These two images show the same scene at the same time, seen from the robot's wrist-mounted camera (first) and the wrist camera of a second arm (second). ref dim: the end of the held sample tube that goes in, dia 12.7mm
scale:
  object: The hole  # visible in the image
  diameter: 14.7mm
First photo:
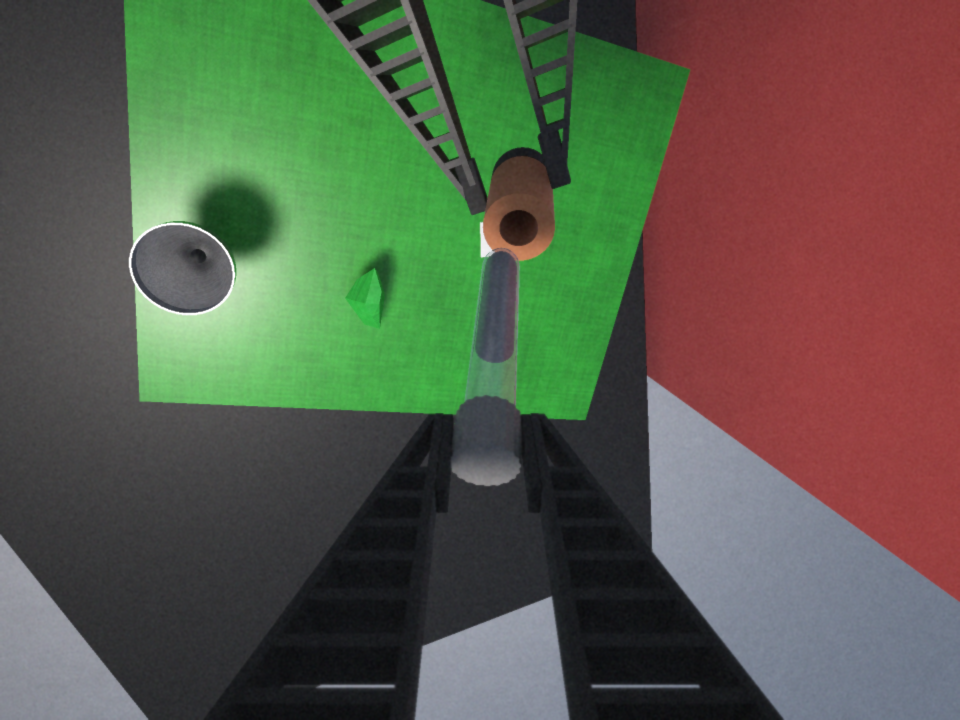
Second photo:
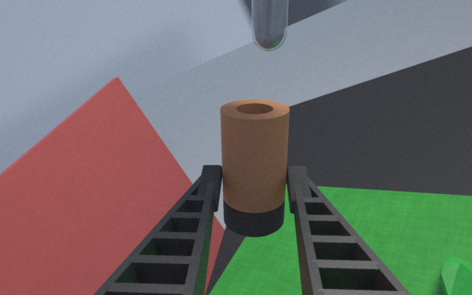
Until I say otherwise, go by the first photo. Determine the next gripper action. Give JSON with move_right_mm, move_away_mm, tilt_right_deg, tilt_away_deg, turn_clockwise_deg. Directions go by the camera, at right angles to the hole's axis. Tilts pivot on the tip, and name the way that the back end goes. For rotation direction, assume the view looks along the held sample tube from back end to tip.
{"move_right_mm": 5.2, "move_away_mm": -0.4, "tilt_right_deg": -1, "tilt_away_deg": -2, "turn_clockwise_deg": 0}
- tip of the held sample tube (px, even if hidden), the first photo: x=501, y=257
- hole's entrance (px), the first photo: x=518, y=228
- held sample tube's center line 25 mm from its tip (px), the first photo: x=498, y=299
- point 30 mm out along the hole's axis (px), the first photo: x=516, y=268
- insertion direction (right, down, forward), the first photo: [0.09, -0.64, 0.76]
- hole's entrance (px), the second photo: x=254, y=108
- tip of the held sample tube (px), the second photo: x=268, y=50
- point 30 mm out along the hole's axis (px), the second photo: x=255, y=28
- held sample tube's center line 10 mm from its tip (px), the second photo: x=269, y=21
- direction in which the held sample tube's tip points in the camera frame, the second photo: [0.01, 0.94, 0.35]
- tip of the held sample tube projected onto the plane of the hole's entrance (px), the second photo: x=267, y=109
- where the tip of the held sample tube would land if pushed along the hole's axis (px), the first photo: x=504, y=228
